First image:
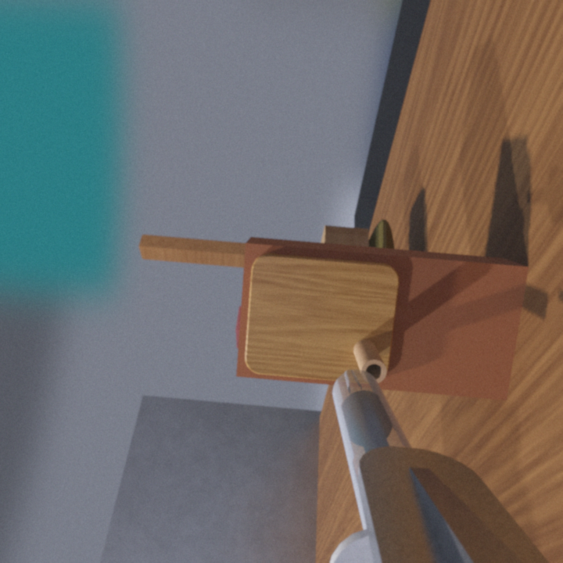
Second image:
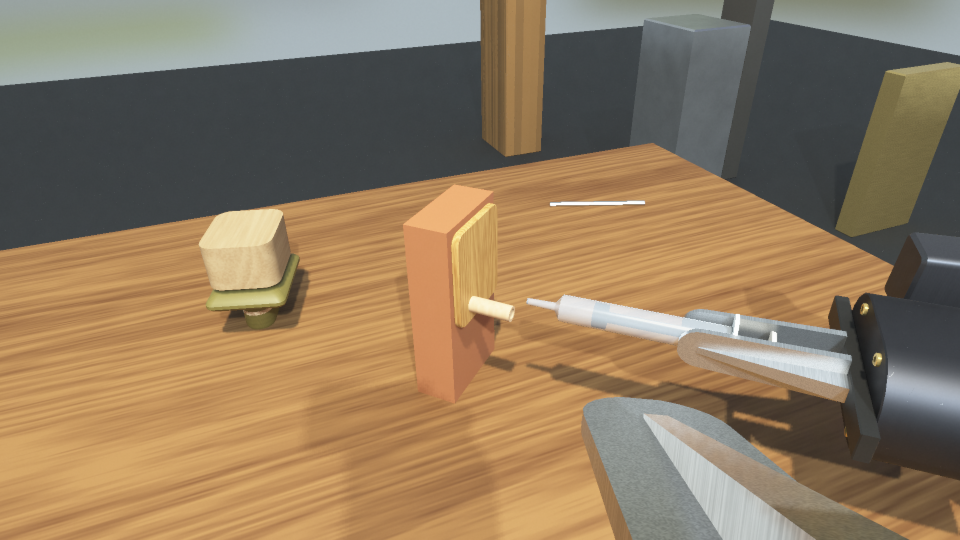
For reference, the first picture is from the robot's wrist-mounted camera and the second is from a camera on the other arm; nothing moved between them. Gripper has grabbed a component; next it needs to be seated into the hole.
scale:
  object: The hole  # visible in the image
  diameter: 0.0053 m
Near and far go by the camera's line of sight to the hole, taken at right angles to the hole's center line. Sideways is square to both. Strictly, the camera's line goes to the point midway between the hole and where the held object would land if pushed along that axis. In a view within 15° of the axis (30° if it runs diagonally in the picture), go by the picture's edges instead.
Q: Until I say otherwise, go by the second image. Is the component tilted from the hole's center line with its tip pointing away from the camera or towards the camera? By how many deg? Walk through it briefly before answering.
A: If it were straight, the component would be seen about 73° from end-on
It's seen about 76° from end-on
Its tail end leans 76 - 73 = 3° away from the camera, so its tip points towards the camera
Answer: Towards, 3 deg
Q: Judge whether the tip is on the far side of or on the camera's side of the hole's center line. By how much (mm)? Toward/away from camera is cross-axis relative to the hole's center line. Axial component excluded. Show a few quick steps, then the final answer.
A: The second image: tip at (527, 301), hole at (511, 313)
The first image: tip at (349, 374), hole at (374, 371)
Let g be the gap along the axis, d the offset away from the second image's camera, and s the offset downward in the second image
s ≈ -7.7 mm
In the second image it looks 5.7 mm out along the axis: 0.95 g + 0.31 d = 5.7
In the first image it looks -7.1 mm across the axis (right is positive): 0.9 d + 0.43 s = -7.1
Solving: g = 7.4 mm, d = -4.2 mm
Answer: Camera's side, 4.2 mm
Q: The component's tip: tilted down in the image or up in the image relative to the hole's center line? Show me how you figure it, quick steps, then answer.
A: Tip at (527, 301)
50 mm back along its center line: (634, 322)
If it were straight, that would be at (633, 327)
The difference has a component of 4.9 px up in the image
At about 2.26 px/mm, that's 4.9 / 2.26 = 2.2 mm
Its tail end leans asin(2.2 / 50) = 3° that way, so its tip points down in the image
Answer: Down
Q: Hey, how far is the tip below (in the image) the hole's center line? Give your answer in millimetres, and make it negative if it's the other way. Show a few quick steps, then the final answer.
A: Tip at (527, 301), hole at (511, 313)
Gap along the axis ≈ 7.4 mm
Pushed straight in, it lands at (513, 297)
Its miss has a component of 16.1 px up in the image
Scale that way ≈ 2.09 px/mm
Offset = 16.1 / 2.09 = 7.7 mm
Answer: -7.7
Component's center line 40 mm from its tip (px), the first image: (369, 427)
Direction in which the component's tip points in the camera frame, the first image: [0.02, -0.10, 0.99]
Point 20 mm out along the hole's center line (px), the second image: (551, 324)
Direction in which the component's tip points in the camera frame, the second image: [-0.93, -0.17, 0.32]
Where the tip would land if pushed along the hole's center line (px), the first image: (347, 365)
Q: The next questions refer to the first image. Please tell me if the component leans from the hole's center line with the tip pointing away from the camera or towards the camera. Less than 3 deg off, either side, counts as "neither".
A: Away
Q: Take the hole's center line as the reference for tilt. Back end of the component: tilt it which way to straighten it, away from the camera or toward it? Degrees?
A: Away from the camera, 4°
